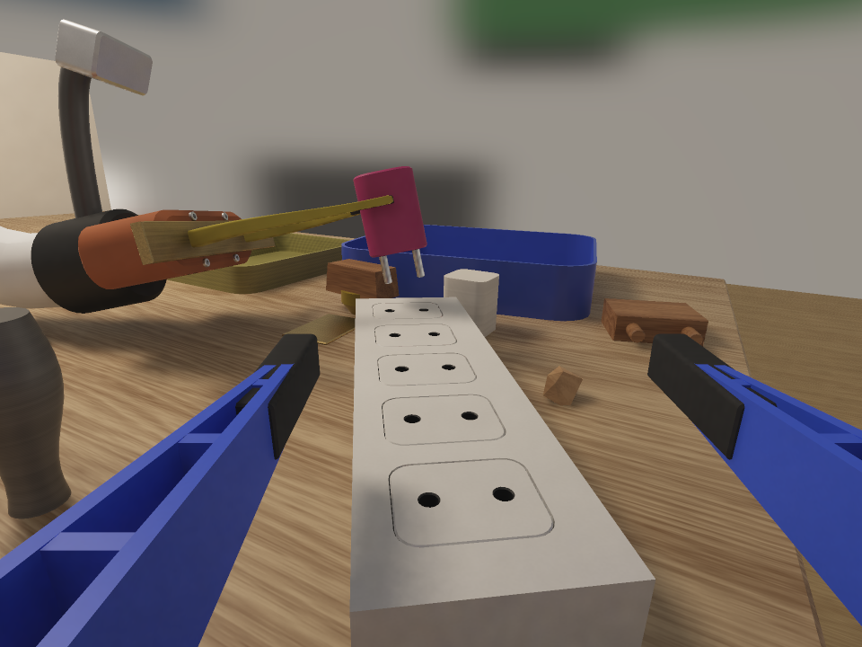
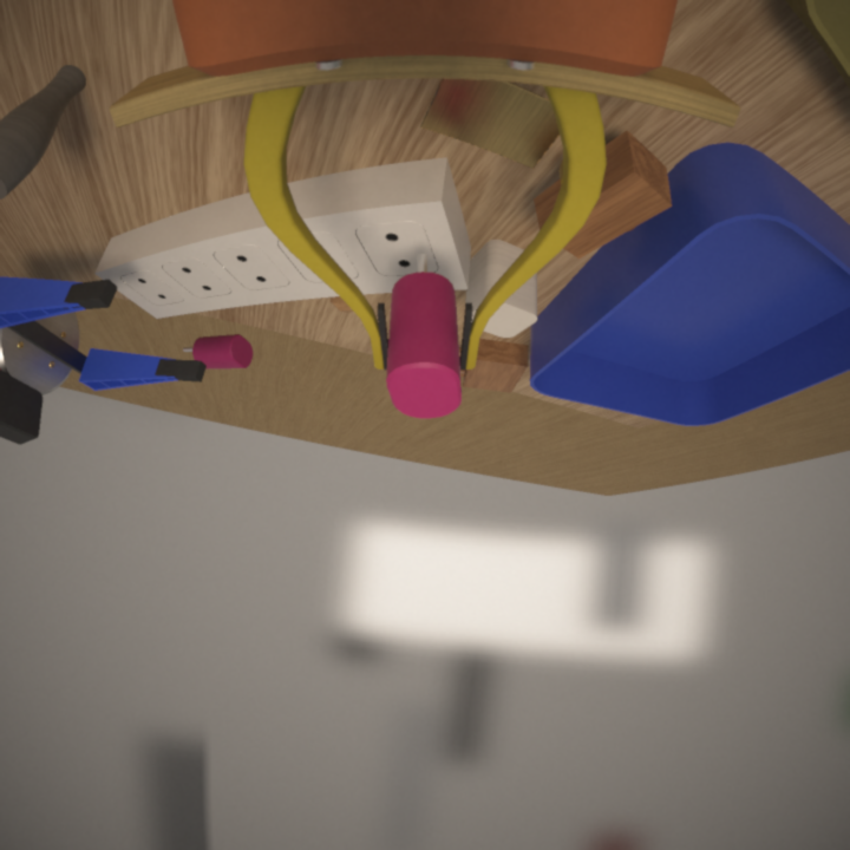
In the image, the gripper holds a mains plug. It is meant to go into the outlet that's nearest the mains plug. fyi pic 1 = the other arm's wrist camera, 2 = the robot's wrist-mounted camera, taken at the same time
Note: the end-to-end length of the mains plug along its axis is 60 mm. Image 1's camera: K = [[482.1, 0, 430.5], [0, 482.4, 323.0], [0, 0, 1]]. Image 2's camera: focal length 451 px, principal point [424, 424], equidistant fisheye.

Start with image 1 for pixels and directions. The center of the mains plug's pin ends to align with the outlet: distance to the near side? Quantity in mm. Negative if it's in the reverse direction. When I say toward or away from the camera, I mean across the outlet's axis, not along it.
13.6
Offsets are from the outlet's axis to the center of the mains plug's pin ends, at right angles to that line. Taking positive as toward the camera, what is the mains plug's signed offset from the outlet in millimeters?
-13.6 mm
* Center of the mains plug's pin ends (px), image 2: [425, 274]
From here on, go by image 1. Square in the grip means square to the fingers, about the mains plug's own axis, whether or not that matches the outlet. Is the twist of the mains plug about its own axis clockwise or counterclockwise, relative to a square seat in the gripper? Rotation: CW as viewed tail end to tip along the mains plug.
Counterclockwise
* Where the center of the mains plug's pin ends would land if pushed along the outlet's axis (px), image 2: [428, 248]
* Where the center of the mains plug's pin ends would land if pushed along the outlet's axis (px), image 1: [404, 303]
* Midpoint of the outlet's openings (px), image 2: [398, 250]
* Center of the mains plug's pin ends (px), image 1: [404, 280]
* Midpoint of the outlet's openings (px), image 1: [406, 310]
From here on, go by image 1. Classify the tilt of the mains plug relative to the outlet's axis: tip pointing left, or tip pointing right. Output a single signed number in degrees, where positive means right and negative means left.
12
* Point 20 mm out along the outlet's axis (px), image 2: [391, 287]
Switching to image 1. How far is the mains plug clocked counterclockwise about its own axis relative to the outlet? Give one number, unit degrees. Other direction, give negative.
-6
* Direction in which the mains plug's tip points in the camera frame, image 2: [0.00, -0.87, 0.49]
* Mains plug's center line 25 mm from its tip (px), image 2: [425, 317]
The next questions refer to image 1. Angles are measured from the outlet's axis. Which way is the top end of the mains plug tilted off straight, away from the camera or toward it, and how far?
Away from the camera, 8 degrees
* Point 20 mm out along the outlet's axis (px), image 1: [407, 275]
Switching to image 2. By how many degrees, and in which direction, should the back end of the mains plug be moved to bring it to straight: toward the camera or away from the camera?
14°, away from the camera
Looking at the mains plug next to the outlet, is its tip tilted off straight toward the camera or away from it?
Its tip is tilted off away from the camera.
